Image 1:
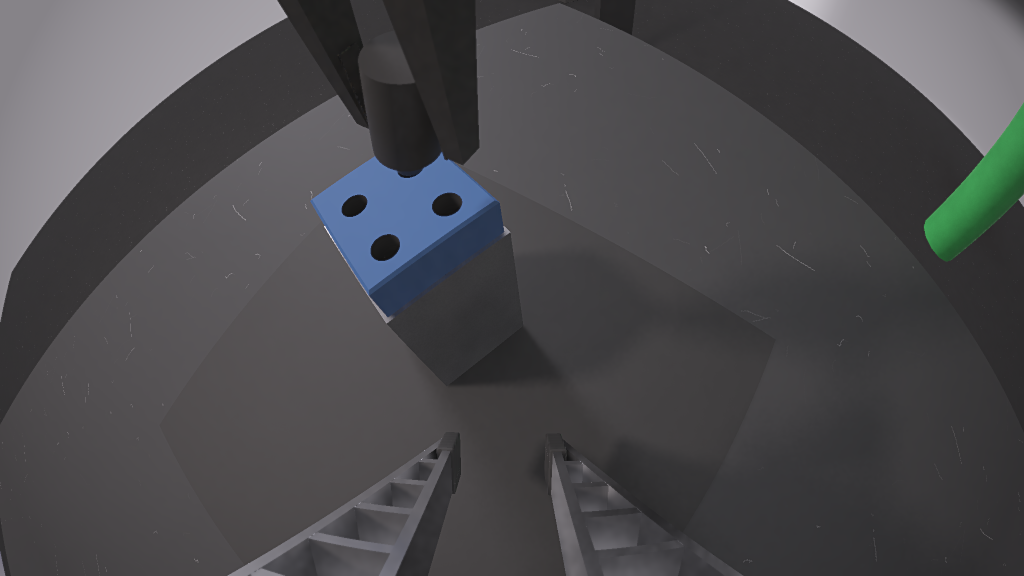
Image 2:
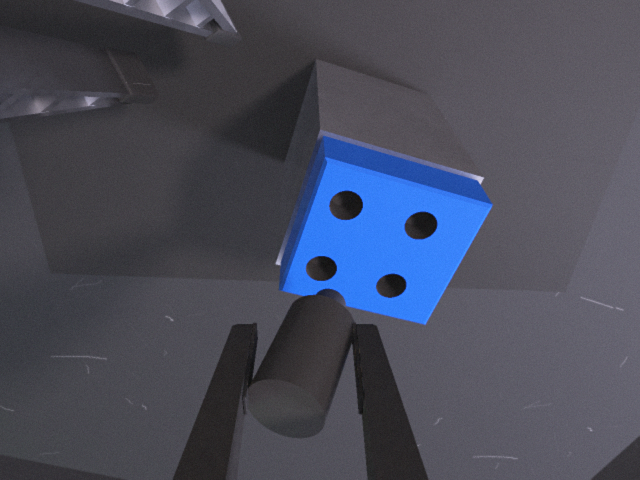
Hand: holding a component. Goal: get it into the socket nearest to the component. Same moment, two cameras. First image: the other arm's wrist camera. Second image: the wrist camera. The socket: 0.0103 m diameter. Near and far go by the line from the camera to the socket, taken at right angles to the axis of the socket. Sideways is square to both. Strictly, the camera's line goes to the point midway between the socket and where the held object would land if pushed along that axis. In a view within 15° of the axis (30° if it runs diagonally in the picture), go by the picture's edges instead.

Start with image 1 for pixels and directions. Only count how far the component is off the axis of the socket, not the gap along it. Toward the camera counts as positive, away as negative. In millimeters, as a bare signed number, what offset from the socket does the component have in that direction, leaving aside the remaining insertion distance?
2.1

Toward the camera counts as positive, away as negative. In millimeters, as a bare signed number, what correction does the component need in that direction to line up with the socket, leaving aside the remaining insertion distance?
-2.1

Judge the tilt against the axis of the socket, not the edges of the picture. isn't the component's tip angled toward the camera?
no

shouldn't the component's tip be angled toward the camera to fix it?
yes

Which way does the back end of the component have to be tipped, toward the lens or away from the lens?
Away from the lens

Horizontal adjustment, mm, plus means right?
6.5 mm

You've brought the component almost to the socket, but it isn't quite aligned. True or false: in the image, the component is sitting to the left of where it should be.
True

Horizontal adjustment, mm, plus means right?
6.5 mm

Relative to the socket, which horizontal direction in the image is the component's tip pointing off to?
Left

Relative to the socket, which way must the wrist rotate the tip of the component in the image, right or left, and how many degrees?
Right, 10 degrees

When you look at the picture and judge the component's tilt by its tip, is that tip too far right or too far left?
The tip is too far left.
